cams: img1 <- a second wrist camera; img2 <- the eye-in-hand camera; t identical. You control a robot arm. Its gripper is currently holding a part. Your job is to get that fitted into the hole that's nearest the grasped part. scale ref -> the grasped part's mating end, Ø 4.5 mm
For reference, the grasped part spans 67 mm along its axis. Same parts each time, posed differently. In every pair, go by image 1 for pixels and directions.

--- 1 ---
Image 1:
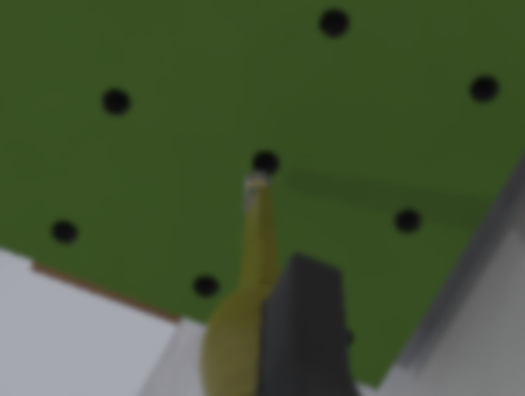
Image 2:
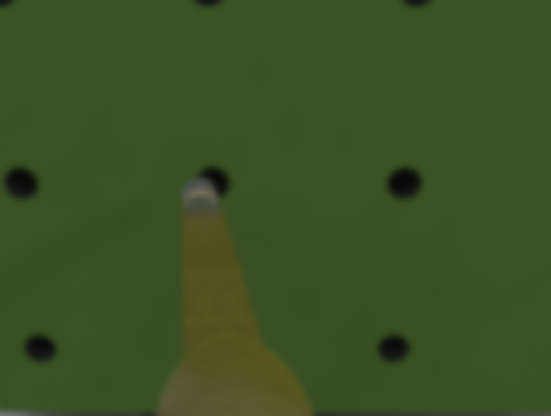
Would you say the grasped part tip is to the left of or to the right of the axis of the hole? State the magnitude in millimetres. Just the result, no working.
1.1 mm left
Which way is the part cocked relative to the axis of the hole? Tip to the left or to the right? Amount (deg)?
2 degrees left
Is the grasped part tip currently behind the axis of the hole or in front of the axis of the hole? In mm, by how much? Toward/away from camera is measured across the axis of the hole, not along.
1.3 mm behind
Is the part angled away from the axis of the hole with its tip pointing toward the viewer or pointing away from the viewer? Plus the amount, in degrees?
7 degrees away
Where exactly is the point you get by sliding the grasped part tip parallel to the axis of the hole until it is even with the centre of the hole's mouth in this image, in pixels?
(259, 170)
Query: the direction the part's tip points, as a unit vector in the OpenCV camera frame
[-0.03, -0.30, 0.96]

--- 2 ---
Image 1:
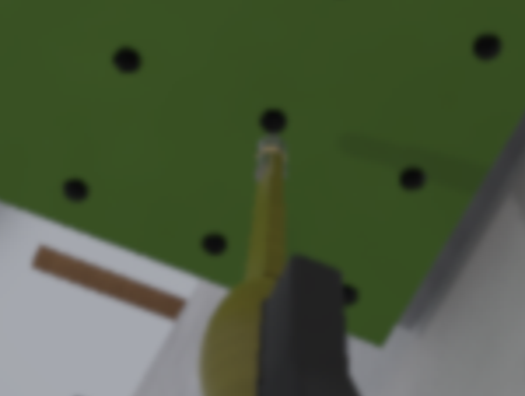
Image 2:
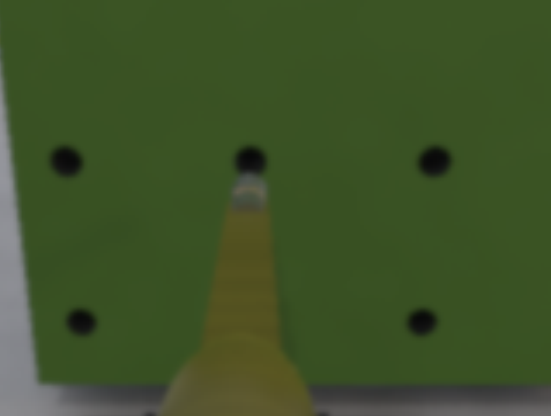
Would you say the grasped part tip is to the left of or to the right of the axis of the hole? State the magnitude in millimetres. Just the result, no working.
0.0 mm
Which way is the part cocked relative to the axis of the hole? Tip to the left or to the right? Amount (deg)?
0 degrees
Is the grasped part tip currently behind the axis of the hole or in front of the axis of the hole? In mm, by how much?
0.0 mm
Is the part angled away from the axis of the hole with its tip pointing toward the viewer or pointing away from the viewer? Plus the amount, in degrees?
0 degrees
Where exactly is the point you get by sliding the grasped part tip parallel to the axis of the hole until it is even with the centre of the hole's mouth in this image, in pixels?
(273, 121)
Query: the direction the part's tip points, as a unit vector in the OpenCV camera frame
[0.02, -0.41, 0.91]

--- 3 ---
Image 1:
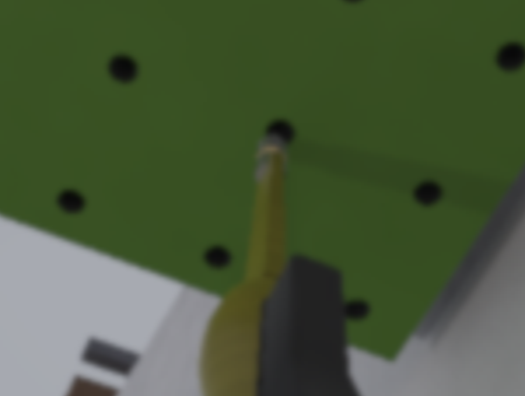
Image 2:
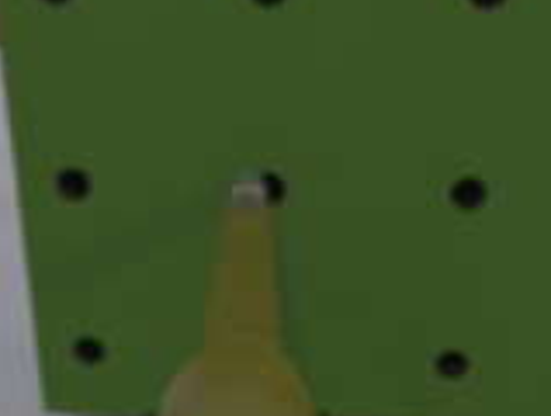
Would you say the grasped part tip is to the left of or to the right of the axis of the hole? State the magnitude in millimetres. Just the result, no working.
1.2 mm left
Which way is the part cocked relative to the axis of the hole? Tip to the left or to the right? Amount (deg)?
1 degree left
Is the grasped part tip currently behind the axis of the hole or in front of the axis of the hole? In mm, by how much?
2.3 mm behind
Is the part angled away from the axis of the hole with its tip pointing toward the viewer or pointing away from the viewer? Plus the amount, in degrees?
4 degrees away
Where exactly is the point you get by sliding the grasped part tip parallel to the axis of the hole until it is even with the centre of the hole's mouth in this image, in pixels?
(272, 144)
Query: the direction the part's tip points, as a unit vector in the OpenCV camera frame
[0.02, -0.41, 0.91]
